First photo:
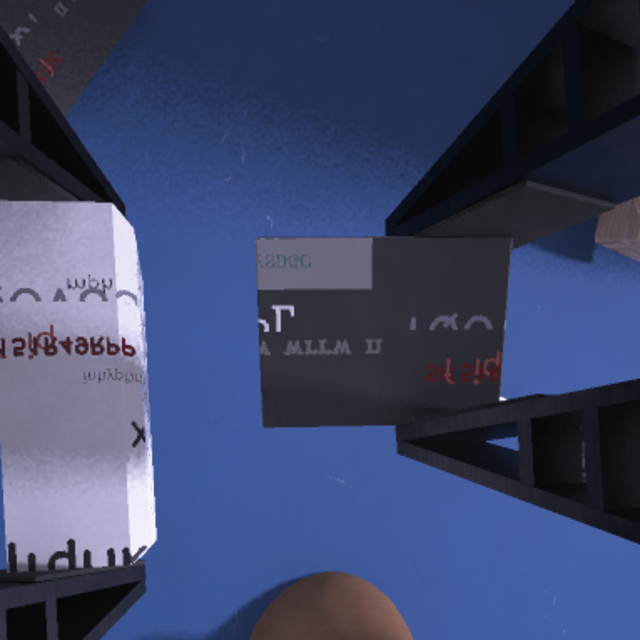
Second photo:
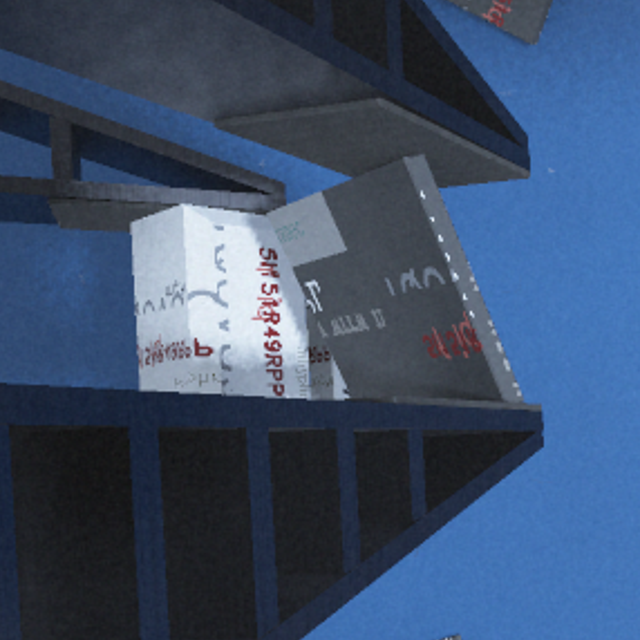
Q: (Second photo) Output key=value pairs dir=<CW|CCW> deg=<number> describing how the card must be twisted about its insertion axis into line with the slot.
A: dir=CW deg=23
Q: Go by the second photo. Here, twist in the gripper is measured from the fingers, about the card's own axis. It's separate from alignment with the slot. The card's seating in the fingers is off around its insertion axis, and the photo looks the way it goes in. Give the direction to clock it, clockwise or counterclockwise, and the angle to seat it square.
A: clockwise, 23°
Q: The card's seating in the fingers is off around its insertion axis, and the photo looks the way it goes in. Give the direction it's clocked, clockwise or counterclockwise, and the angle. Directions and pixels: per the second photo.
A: counterclockwise, 23°
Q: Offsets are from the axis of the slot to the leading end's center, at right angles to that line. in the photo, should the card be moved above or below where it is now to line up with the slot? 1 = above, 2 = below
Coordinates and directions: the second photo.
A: 2
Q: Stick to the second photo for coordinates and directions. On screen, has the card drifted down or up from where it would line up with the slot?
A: Up
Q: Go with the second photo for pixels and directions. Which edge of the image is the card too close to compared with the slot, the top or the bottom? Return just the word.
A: top
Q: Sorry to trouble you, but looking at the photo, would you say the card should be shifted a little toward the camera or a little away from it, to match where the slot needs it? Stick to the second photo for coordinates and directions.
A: away
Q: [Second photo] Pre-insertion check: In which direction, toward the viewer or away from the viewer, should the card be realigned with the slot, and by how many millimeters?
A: Away from the viewer, 6.5 mm
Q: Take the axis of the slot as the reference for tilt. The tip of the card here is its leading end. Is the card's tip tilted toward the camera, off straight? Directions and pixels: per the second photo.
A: No.
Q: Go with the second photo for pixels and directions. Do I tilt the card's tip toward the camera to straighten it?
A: Yes.
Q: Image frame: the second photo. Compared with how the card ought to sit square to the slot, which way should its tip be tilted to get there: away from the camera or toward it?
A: Toward it
